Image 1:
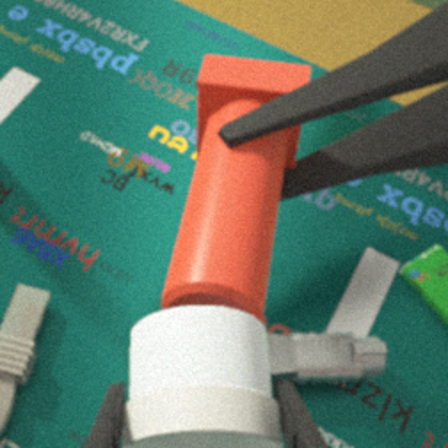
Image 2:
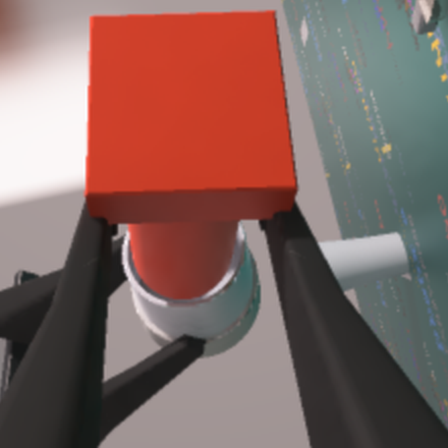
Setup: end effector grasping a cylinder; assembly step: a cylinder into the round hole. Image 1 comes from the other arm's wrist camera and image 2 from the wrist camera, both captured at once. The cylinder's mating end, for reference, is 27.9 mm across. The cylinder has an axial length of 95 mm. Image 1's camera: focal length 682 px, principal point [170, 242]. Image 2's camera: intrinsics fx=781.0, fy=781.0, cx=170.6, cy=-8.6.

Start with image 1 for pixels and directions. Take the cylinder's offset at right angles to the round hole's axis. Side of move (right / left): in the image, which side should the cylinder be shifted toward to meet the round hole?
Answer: Left
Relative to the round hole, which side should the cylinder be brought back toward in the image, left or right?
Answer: Left
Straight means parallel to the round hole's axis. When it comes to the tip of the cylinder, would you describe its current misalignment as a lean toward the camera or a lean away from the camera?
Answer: Toward
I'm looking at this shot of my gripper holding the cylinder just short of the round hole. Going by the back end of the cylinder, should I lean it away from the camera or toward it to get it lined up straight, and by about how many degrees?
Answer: Toward the camera, 9.3°
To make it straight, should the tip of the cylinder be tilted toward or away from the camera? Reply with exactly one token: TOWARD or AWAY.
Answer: AWAY
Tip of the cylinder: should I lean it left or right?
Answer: Right.
